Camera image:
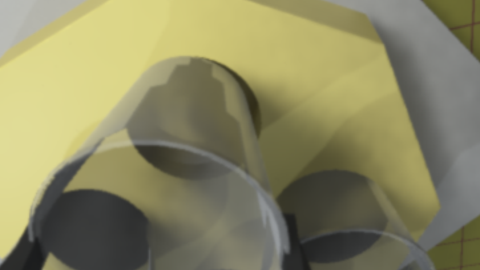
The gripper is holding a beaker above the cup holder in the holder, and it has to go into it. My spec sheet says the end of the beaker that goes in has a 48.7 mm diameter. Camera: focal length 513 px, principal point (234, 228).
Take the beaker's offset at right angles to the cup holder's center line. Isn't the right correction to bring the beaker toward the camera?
No

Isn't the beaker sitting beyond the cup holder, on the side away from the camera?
No

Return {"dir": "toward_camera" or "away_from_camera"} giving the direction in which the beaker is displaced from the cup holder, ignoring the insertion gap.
{"dir": "toward_camera"}

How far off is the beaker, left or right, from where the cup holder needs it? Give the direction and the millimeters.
2 mm left

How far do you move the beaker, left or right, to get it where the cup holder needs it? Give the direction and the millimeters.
2 mm right

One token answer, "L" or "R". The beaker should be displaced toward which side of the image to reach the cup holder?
R
